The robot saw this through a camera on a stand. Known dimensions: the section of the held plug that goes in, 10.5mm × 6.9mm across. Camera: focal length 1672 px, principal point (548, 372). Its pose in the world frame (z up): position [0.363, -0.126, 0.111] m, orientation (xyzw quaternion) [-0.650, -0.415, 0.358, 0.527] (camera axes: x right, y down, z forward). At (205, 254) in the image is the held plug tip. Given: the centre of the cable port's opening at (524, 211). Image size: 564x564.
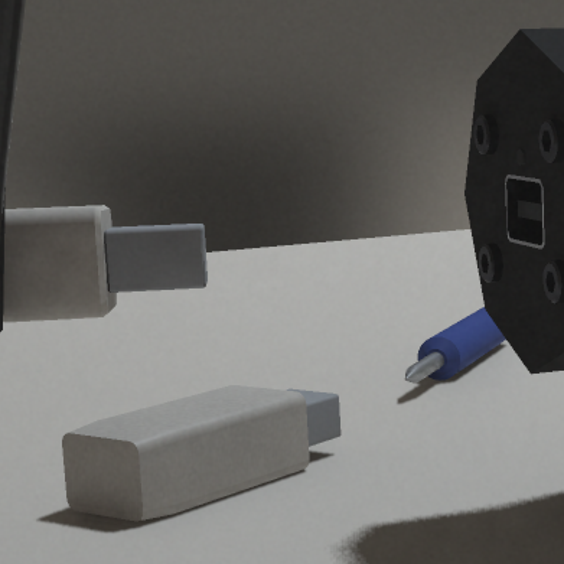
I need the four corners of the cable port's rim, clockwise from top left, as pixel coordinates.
(506, 177), (541, 182), (543, 246), (508, 237)
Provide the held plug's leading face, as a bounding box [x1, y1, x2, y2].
[202, 223, 208, 288]
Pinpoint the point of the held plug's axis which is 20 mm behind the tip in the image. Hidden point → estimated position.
(22, 263)
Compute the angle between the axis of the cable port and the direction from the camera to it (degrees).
67 deg
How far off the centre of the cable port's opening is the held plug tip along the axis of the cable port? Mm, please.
39 mm
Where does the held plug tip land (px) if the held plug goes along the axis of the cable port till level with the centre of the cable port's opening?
(524, 231)
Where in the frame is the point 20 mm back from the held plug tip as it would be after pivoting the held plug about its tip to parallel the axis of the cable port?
(22, 268)
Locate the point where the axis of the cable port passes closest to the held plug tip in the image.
(204, 233)
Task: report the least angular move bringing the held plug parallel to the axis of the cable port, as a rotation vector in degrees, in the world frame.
[0, 0, 13]
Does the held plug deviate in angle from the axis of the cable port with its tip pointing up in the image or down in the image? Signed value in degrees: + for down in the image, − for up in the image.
1
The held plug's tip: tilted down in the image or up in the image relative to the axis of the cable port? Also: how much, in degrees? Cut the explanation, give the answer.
Down, 1 deg
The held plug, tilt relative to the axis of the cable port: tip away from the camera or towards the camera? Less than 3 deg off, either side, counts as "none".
Towards
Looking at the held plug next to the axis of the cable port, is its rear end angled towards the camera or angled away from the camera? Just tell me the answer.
Away
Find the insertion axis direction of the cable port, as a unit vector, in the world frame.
[0.00, 1.00, 0.00]
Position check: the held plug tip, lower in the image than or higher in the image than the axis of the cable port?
Lower
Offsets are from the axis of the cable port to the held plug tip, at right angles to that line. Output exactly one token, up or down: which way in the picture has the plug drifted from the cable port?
down
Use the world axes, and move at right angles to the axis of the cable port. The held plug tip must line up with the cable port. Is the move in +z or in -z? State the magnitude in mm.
+z, 2 mm
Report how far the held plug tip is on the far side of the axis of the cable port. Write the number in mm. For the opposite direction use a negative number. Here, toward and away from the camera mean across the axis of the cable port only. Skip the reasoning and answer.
1
